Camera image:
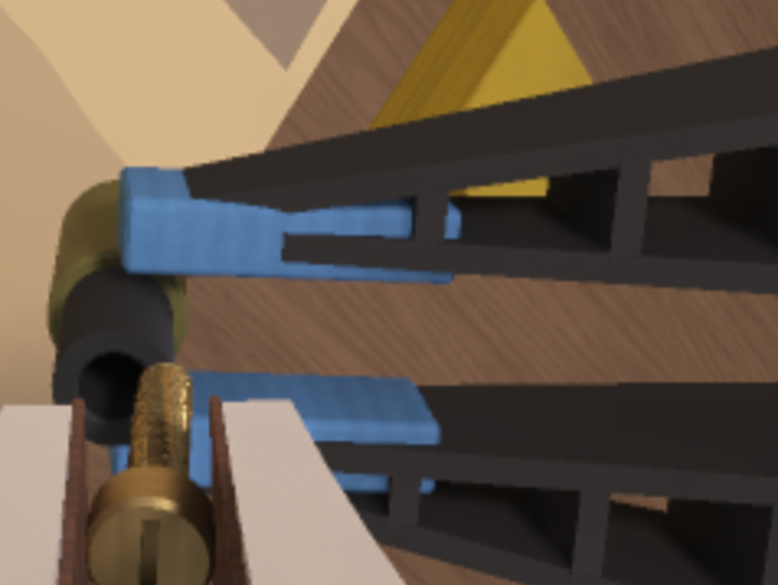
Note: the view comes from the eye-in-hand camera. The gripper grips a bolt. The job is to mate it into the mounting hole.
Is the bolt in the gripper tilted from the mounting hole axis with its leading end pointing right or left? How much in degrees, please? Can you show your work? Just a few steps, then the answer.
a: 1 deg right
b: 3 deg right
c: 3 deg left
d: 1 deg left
Leading end at (165, 387)
20 mm back along its center line: (154, 504)
If it were straight, that would be at (168, 493)
The difference has a component of 14.3 px left
At about 13.27 px/mm, that's 14.3 / 13.27 = 1.1 mm
Its tail end leans asin(1.1 / 20) = 3° that way, so its leading end points right
Final answer: b
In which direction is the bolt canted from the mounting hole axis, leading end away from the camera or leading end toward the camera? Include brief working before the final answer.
If it were straight, the bolt would be seen about 23° from end-on
It's seen about 26° from end-on
Its tail end leans 26 - 23 = 3° away from the camera, so its leading end points toward the camera
Final answer: Toward
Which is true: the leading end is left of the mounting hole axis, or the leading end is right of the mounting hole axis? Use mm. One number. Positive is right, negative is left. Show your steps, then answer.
Leading end at (165, 387), mounting hole at (113, 388)
Gap along the axis ≈ 0.3 mm
Pushed straight in, it lands at (165, 385)
Its miss has a component of 51.9 px right
Scale that way ≈ 11.38 px/mm
Offset = 51.9 / 11.38 = 4.6 mm
Final answer: 4.6
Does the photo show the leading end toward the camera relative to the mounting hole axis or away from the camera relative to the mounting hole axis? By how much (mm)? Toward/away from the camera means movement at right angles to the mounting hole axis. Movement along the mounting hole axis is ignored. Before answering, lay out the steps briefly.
Leading end at (165, 387), mounting hole at (113, 388)
Gap along the axis ≈ 0.3 mm
Pushed straight in, it lands at (165, 385)
Its miss has a component of 4.2 px toward the camera
Scale that way ≈ 10.64 px/mm
Offset = 4.2 / 10.64 = 0.4 mm
Final answer: Toward, 0.4 mm
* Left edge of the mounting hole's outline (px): (77, 388)
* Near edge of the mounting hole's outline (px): (114, 354)
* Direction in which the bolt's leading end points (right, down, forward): [0.10, -0.25, 0.96]
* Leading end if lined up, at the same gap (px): (113, 390)
